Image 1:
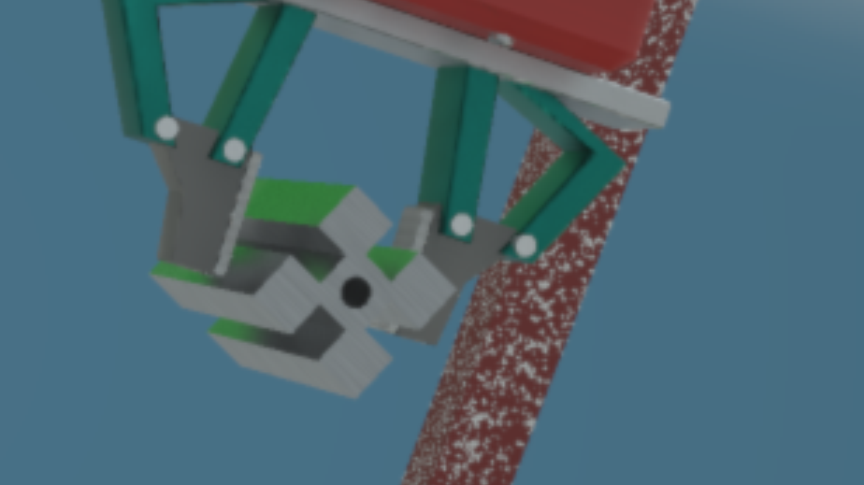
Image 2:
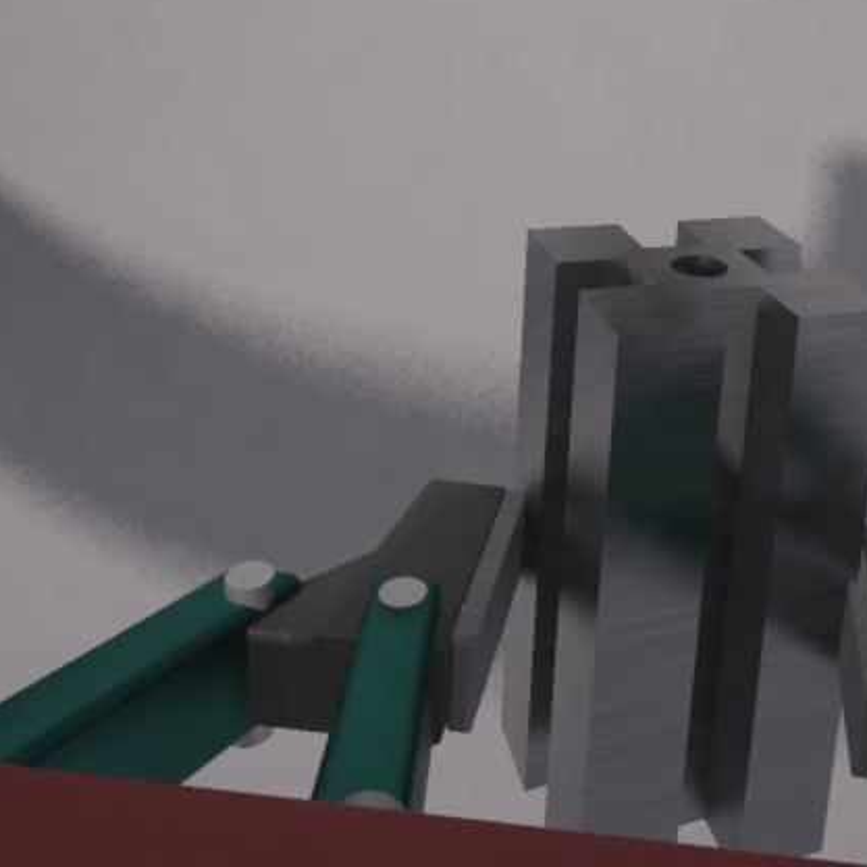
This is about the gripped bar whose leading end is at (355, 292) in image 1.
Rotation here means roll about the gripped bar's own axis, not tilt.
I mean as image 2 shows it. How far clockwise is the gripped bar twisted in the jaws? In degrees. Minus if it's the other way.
-27
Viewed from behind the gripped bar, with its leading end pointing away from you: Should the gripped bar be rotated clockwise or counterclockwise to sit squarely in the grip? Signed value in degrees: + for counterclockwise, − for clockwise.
-27
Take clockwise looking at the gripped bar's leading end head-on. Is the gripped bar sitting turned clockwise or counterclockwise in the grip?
Clockwise
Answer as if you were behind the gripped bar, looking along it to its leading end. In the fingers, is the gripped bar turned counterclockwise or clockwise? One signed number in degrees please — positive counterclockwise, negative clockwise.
27
